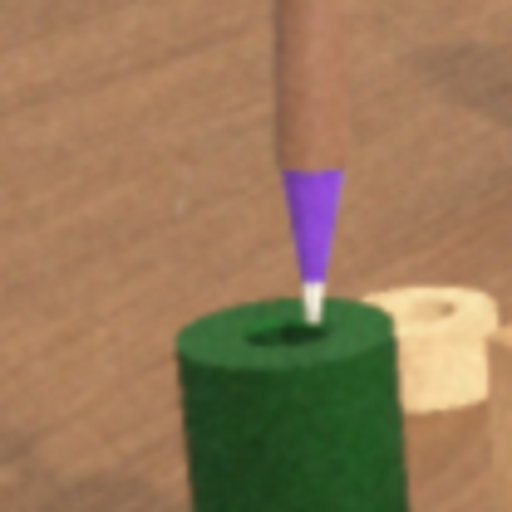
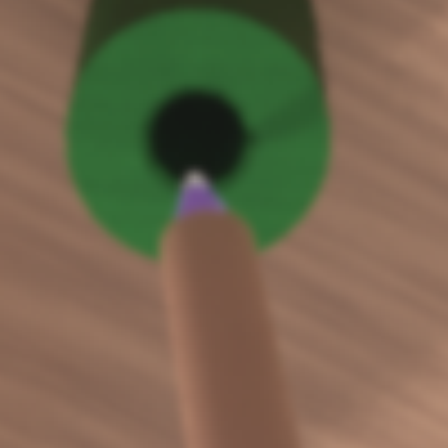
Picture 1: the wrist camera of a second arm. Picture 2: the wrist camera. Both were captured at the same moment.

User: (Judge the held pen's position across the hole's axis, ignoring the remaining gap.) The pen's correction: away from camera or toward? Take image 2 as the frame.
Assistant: Toward the camera.
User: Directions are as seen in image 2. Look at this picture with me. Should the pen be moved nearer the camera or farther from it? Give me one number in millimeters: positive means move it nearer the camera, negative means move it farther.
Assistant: +3.1 mm
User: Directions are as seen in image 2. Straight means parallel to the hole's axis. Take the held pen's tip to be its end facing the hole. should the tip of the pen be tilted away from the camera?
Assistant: yes
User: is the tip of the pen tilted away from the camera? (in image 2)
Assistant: no
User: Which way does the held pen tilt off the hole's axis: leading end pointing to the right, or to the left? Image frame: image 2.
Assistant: Left
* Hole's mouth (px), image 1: [285, 331]
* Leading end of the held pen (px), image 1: [313, 320]
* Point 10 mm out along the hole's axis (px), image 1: [278, 243]
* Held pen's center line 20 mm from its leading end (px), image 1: [312, 138]
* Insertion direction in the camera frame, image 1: [0.05, 0.95, 0.30]
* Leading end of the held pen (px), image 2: [194, 178]
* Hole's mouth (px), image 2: [198, 141]
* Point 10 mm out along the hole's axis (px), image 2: [197, 174]
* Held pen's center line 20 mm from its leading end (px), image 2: [210, 265]
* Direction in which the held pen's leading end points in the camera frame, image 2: [-0.13, -0.40, 0.91]
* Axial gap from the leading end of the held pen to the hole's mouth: 1.2 mm
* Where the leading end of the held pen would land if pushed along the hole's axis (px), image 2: [194, 174]
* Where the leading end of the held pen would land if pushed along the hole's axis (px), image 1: [313, 330]
